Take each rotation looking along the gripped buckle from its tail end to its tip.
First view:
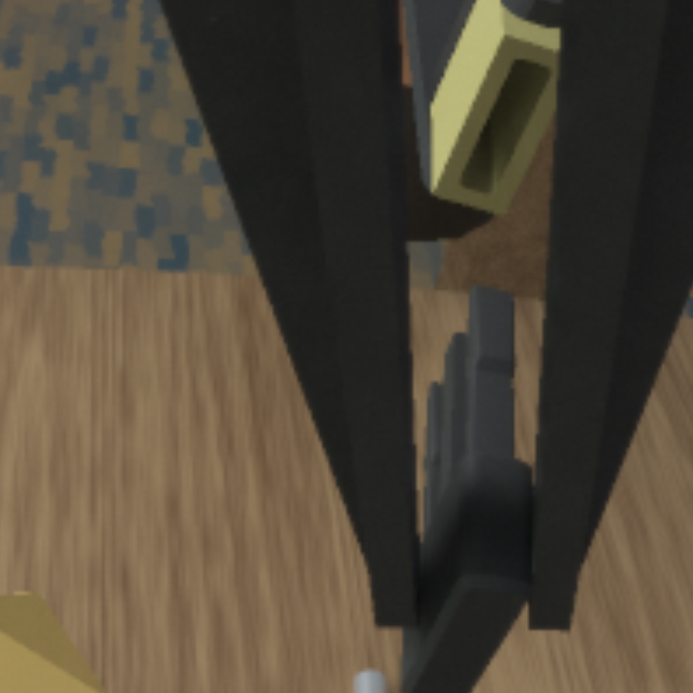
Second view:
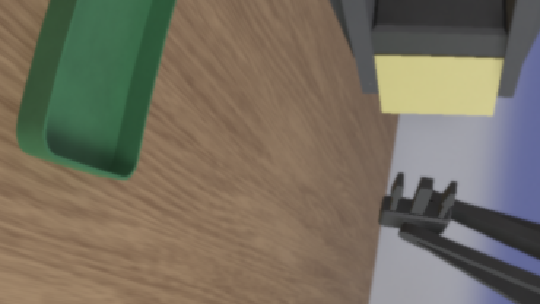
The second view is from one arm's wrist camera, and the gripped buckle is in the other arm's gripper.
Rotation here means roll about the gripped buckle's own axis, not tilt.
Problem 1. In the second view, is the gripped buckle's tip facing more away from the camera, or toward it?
Toward
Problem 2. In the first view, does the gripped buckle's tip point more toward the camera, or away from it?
Away
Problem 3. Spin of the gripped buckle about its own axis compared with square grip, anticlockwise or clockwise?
Clockwise
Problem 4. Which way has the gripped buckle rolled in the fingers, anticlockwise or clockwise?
Clockwise
